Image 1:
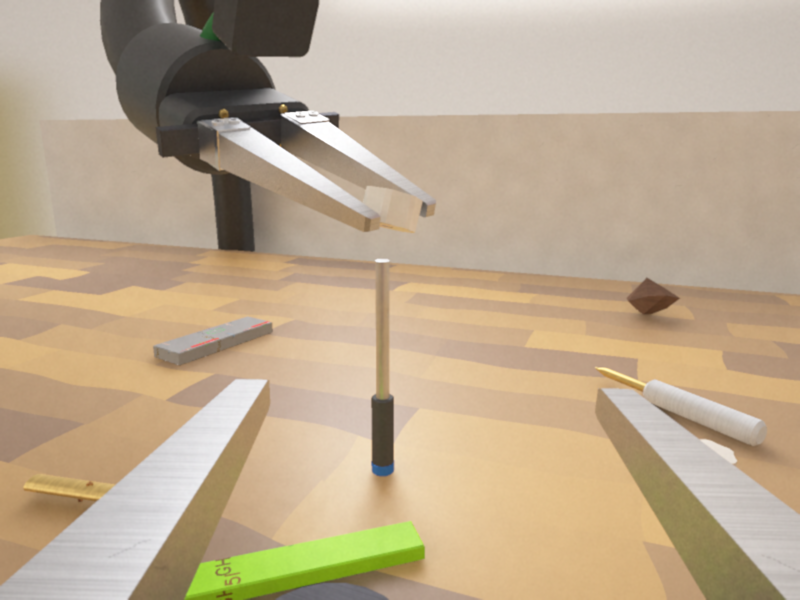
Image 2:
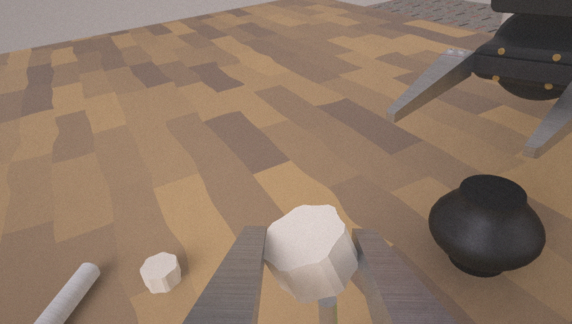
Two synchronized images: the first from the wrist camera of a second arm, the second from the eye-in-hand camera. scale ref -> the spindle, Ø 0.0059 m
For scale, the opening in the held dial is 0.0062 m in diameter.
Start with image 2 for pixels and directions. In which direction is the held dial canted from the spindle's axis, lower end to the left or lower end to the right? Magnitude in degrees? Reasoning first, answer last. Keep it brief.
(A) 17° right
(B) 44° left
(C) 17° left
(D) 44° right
Lower end at (318, 267)
10 mm back along its center line: (306, 243)
If it were straight, that would be at (317, 241)
The difference has a component of 11.2 px to the left
At about 3.7 px/mm, that's 11.2 / 3.7 = 3.0 mm
Its tail end leans asin(3.0 / 10) = 17° that way, so its lower end points to the right
=> A
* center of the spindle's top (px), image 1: (382, 260)
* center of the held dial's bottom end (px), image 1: (386, 226)
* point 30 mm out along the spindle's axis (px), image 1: (382, 186)
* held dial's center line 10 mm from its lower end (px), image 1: (391, 202)
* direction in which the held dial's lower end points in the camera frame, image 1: [-0.23, 0.97, 0.05]
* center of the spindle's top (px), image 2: (327, 299)
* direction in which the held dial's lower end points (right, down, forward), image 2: [0.39, 0.77, 0.51]
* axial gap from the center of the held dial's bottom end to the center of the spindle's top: 14.1 mm
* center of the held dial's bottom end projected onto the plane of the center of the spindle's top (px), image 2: (320, 299)
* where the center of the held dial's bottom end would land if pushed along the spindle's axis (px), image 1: (386, 260)
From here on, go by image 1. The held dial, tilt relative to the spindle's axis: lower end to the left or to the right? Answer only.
left
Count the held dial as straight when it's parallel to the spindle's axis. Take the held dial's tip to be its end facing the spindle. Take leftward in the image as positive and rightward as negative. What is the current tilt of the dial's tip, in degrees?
13°
